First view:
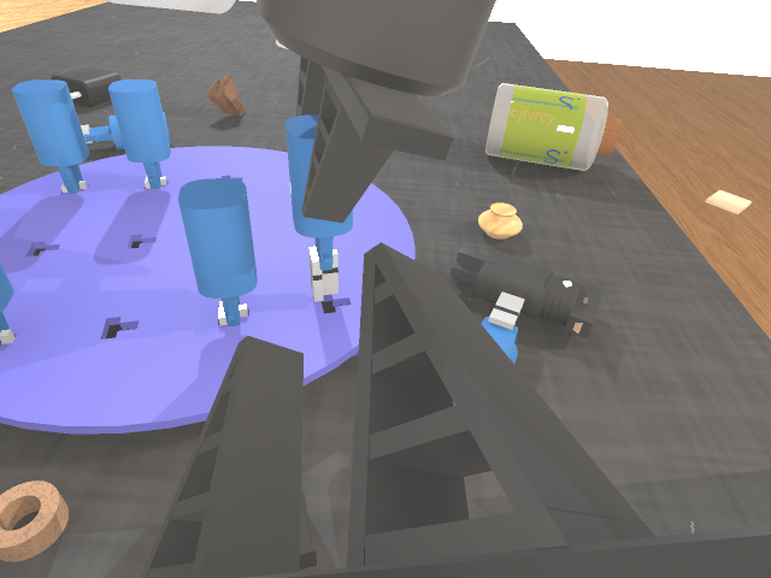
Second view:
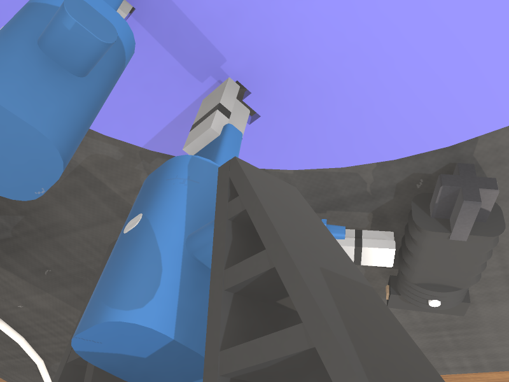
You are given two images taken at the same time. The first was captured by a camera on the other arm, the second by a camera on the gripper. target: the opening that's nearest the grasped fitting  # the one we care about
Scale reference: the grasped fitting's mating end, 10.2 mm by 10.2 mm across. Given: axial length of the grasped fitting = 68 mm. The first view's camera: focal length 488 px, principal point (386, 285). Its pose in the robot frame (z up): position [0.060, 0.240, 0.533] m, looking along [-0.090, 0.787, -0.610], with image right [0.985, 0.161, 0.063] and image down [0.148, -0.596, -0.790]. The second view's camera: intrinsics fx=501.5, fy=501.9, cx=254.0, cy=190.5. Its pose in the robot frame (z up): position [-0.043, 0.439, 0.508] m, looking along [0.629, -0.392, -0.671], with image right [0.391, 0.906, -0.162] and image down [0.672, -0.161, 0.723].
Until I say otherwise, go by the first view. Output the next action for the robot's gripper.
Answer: Shift the grasped fitting 4.3 mm right and 2.0 mm closer to the camera. Then guide it straight in.
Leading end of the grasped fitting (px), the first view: (325, 292)
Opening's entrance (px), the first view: (336, 302)
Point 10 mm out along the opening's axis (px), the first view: (336, 283)
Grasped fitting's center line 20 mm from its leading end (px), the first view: (323, 251)
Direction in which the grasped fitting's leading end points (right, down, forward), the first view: [-0.05, 0.79, 0.61]
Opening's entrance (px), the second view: (238, 107)
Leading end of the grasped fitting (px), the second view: (231, 100)
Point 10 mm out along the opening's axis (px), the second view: (231, 131)
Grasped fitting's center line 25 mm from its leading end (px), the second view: (207, 170)
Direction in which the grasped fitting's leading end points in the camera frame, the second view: [0.17, -0.72, 0.68]
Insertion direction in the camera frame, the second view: [0.16, -0.72, 0.67]
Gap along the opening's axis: 3.7 mm
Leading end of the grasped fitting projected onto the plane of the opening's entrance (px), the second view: (234, 92)
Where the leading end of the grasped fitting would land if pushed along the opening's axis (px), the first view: (325, 299)
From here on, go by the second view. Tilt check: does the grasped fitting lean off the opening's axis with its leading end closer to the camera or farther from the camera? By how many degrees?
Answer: 0°
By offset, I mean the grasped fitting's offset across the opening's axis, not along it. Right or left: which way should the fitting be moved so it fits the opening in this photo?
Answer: right
